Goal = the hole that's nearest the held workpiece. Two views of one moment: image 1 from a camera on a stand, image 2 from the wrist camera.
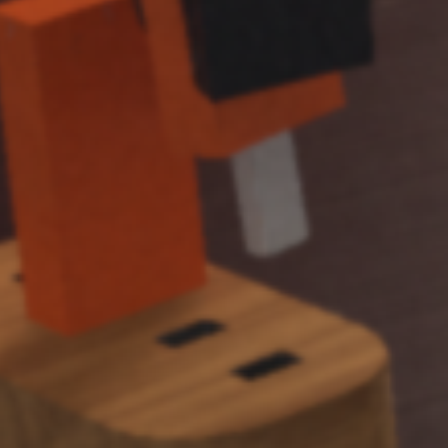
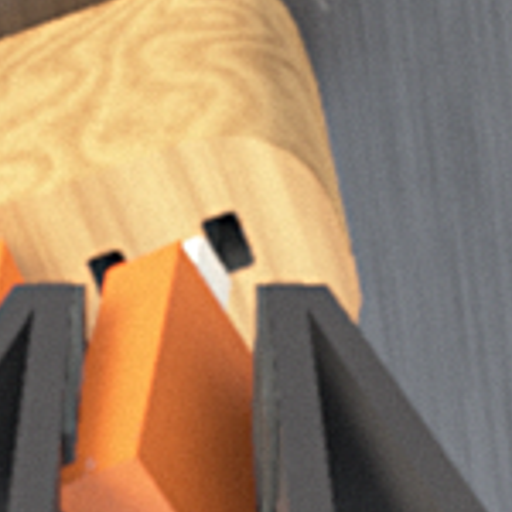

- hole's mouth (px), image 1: (266, 365)
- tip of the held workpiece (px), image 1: (278, 245)
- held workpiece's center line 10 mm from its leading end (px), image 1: (254, 111)
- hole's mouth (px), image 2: (228, 243)
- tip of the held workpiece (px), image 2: (203, 264)
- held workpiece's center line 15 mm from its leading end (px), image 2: (182, 380)
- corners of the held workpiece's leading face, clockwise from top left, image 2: (175, 246), (201, 234), (232, 282), (205, 293)
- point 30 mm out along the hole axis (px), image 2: (245, 465)
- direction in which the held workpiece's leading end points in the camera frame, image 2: [0.10, -0.50, 0.86]
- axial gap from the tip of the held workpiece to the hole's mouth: 0.8 cm
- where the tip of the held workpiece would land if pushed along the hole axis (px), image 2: (201, 215)
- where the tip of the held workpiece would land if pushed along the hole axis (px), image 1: (289, 349)
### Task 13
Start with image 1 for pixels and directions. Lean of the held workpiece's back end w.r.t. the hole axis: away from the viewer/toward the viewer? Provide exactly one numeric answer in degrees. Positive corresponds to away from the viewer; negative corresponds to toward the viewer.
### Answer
6
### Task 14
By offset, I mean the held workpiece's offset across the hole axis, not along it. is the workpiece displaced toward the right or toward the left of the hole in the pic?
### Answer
toward the right
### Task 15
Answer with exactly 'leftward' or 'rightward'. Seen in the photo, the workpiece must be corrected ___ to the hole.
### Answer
leftward
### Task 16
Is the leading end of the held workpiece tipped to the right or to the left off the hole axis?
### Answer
right
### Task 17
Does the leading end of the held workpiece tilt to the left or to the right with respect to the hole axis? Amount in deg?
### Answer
4 deg right
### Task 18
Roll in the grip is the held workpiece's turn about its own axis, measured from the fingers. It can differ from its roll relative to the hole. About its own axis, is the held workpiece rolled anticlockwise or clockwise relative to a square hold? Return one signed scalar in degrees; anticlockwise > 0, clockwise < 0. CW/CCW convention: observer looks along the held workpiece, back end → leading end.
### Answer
30
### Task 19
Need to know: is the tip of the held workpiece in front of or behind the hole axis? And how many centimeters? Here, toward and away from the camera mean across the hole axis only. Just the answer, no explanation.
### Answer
0.3 cm behind
